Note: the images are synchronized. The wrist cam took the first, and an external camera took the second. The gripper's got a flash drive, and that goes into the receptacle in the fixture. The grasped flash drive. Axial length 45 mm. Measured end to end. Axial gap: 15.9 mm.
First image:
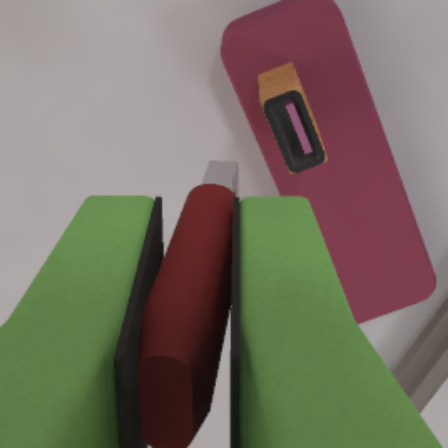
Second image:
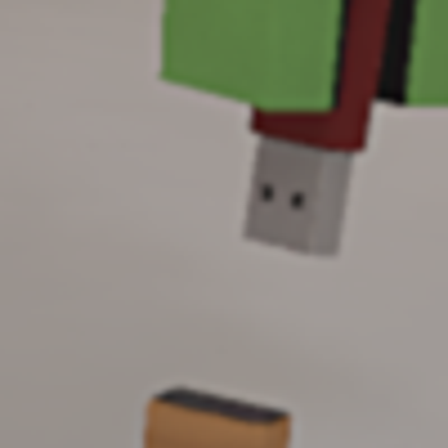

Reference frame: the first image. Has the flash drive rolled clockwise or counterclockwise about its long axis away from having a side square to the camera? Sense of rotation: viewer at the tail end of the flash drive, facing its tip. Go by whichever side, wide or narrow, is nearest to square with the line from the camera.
counterclockwise
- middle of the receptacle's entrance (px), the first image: [294, 132]
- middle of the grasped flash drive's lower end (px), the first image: [224, 196]
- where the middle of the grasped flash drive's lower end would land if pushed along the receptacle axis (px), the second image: [275, 384]
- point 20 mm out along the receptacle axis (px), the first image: [304, 177]
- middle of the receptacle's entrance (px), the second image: [220, 405]
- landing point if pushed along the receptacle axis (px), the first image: [225, 158]
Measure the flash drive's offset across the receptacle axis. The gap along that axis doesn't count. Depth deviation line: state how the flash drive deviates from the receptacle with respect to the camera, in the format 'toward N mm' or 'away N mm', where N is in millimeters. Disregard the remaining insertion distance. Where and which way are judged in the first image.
away 4 mm
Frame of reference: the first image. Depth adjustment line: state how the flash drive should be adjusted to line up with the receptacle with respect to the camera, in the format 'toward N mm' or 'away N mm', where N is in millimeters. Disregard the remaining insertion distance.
toward 4 mm
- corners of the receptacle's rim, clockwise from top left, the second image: [160, 398], [182, 390], [279, 413], [259, 421]
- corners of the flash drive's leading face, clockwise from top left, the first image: [209, 159], [238, 161], [238, 231], [209, 229]
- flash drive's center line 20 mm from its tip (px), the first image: [204, 265]
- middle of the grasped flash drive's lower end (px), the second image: [289, 248]
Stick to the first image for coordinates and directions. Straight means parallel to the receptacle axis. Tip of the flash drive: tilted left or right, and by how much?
Right by 6°
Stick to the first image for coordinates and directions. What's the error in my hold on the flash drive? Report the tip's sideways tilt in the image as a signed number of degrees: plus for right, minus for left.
6°
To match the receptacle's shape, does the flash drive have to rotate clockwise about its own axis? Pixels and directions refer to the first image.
no
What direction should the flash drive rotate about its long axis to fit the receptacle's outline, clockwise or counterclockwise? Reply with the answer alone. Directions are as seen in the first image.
counterclockwise
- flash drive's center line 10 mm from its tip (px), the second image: [303, 160]
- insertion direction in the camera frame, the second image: [-0.11, 0.99, 0.13]
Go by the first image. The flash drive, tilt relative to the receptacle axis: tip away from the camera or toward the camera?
toward
